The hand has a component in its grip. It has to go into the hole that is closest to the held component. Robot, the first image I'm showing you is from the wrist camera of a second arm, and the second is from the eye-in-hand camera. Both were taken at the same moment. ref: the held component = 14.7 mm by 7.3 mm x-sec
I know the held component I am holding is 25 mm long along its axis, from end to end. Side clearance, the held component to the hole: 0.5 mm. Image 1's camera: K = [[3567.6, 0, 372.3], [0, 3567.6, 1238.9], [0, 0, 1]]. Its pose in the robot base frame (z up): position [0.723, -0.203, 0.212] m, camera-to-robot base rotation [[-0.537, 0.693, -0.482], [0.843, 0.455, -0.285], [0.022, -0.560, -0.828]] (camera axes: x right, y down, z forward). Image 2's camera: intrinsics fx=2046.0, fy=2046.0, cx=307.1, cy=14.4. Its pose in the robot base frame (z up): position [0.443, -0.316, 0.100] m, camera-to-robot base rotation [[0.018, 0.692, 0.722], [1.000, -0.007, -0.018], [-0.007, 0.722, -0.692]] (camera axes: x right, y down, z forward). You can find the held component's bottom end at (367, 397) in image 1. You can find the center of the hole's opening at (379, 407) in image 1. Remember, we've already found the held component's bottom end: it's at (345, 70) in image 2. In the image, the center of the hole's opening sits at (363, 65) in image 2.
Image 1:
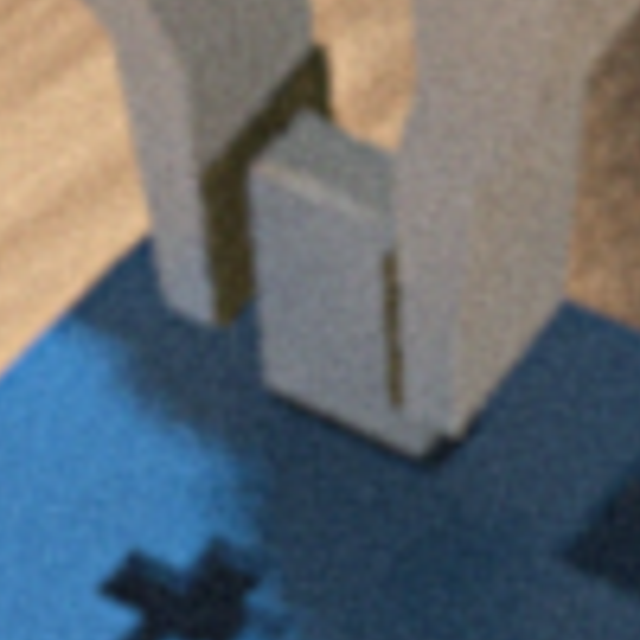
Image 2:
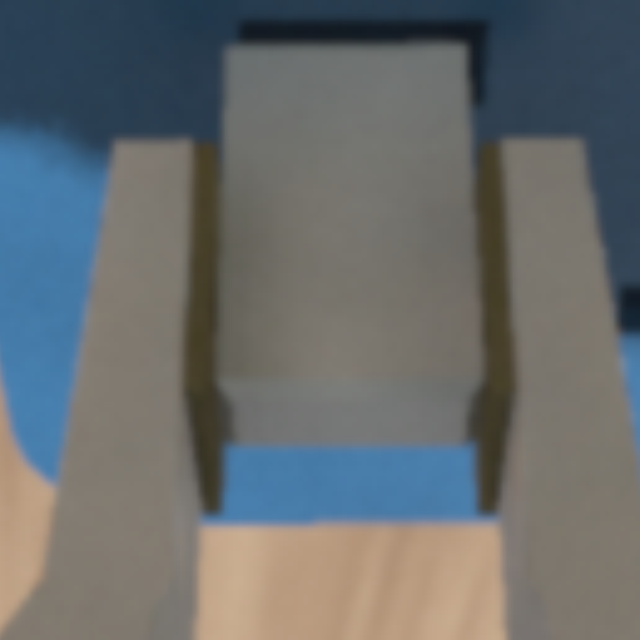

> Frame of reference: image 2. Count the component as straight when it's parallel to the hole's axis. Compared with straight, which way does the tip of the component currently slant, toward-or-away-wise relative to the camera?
Toward the camera
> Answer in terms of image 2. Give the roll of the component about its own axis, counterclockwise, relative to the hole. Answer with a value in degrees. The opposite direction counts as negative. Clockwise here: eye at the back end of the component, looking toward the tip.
0
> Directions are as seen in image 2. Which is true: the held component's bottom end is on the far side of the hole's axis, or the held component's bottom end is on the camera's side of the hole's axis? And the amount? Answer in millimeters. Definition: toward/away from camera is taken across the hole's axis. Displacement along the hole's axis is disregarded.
0.0 mm
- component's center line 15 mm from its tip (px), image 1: (361, 261)
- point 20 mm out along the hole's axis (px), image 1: (385, 207)
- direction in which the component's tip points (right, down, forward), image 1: [0.03, 0.49, 0.87]
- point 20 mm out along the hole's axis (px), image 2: (367, 326)
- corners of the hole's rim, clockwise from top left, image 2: (237, 21), (490, 19), (484, 107), (242, 108)
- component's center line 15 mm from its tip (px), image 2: (348, 276)
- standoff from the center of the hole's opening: 0.4 mm
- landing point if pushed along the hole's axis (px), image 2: (345, 65)
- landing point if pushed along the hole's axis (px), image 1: (367, 401)
